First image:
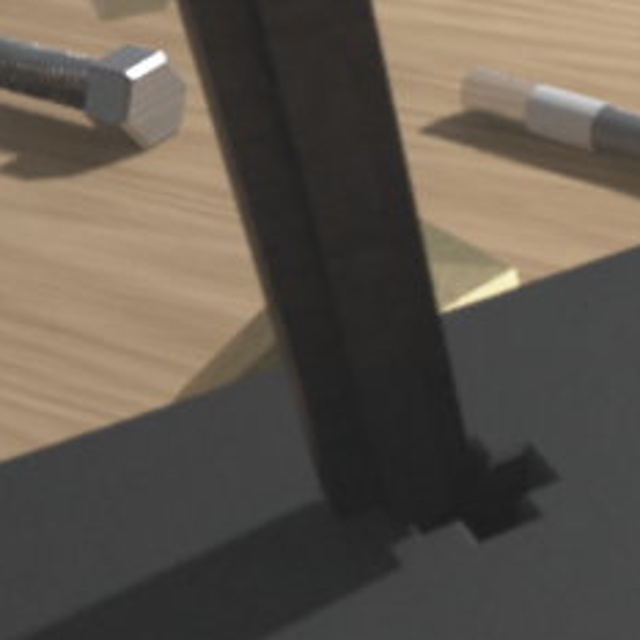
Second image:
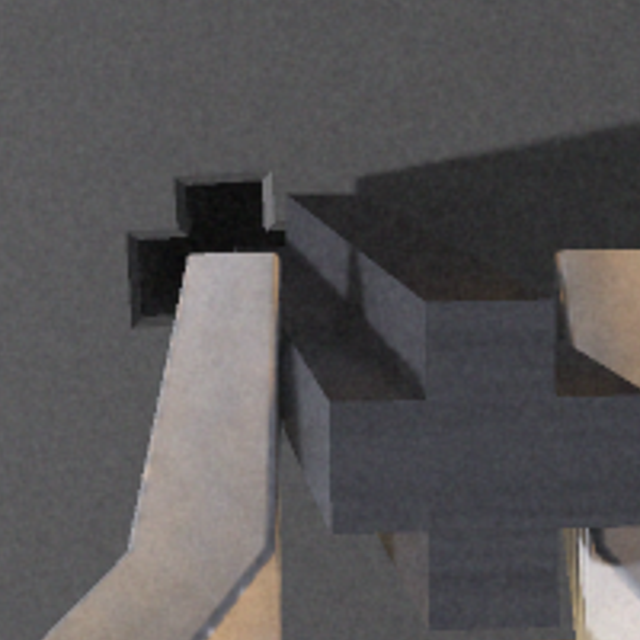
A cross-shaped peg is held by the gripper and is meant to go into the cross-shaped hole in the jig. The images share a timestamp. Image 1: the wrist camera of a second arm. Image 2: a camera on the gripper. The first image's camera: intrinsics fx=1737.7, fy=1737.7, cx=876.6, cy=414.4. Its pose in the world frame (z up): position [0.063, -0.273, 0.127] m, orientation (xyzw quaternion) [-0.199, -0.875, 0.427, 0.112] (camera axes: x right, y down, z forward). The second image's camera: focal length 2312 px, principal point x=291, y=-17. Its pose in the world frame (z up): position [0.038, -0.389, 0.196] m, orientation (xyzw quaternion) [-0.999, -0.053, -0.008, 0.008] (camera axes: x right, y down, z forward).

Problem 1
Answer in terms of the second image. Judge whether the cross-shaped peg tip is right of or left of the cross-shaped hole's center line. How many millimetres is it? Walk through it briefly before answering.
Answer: Tip at x=322, y=281, cross-shaped hole at x=228, y=273
Gap along the axis ≈ 4.0 mm
Pushed straight in, it lands at x=320, y=276
Its miss has a component of 92.0 px right
Scale that way ≈ 12.69 px/mm
Offset = 92.0 / 12.69 = 7.2 mm
Final answer: Right, 7.2 mm
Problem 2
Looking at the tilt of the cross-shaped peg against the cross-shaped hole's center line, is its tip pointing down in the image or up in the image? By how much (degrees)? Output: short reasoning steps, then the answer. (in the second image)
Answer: Tip at x=322, y=281
50 mm back along its center line: x=399, y=364
If it were straight, that would be at x=349, y=383
The difference has a component of 18.5 px up in the image
At about 18.06 px/mm, that's 18.5 / 18.06 = 1.0 mm
Its rear end leans asin(1.0 / 50) = 1° that way, so its tip points down in the image
Final answer: Down, 1°
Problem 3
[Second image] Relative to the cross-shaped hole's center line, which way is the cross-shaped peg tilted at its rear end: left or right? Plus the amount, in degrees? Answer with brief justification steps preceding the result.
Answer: Tip at x=322, y=281
50 mm back along its center line: x=399, y=364
If it were straight, that would be at x=349, y=383
The difference has a component of 50.6 px right
At about 18.0 px/mm, that's 50.6 / 18.0 = 2.8 mm
Its rear end leans asin(2.8 / 50) = 3° that way, so its tip points left
Final answer: Right, 3°
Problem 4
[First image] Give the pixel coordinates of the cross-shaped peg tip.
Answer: x=397, y=479
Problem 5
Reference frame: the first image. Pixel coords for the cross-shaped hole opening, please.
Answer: x=474, y=487
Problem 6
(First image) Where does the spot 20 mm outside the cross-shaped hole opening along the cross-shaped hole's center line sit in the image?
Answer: x=449, y=323
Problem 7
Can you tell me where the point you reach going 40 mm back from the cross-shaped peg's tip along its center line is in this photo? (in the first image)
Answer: x=305, y=120
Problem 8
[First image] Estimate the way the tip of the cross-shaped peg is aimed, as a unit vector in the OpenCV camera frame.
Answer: [0.01, 0.76, 0.65]
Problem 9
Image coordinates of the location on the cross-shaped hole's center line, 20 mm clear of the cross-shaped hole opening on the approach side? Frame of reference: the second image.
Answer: x=225, y=304
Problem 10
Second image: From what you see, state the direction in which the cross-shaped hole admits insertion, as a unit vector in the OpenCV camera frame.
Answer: [-0.02, 0.02, 1.00]
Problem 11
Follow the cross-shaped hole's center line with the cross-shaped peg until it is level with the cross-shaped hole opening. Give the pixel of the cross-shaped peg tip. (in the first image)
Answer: x=403, y=510
